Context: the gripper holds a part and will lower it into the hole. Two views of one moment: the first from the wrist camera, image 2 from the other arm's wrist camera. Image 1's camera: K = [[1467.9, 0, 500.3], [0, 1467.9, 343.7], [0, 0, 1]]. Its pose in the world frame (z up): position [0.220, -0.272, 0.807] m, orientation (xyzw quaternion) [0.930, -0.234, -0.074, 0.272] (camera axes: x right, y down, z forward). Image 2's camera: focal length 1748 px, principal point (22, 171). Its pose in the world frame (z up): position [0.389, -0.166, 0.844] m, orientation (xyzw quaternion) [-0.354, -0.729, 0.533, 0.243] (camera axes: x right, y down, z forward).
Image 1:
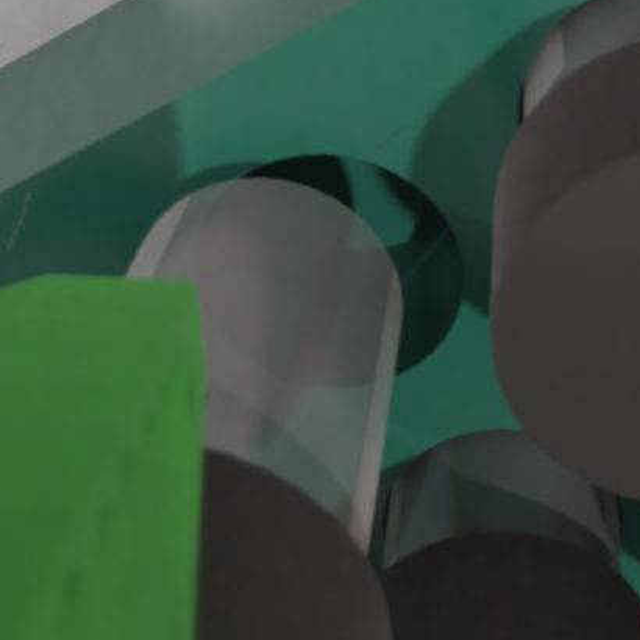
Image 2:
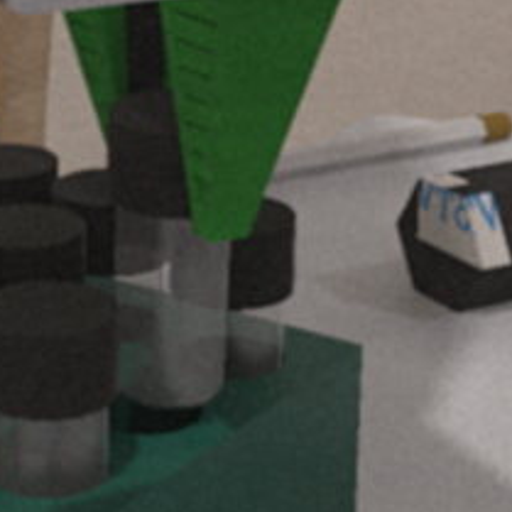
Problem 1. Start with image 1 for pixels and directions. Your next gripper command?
Tilt the part's back end 3.4° away from the camera, pivoting on its tip. Shift the part 3 mm right. Then guide it straight in.
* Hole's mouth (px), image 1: (329, 276)
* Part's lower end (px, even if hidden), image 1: (270, 295)
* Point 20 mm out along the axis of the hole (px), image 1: (290, 458)
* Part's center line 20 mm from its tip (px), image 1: (213, 470)
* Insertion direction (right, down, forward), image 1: [0.01, -0.54, 0.84]
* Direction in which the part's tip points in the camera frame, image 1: [0.01, -0.49, 0.87]
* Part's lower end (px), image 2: (167, 385)
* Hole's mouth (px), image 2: (145, 409)
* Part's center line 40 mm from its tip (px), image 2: (175, 146)
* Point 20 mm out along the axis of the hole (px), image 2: (145, 290)
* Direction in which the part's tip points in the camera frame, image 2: [0.00, 0.93, 0.37]
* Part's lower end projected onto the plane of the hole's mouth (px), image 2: (167, 407)
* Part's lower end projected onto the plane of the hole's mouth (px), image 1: (278, 266)
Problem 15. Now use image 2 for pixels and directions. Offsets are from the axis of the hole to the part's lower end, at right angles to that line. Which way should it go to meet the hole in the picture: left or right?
Left
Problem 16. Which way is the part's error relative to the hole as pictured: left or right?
Right
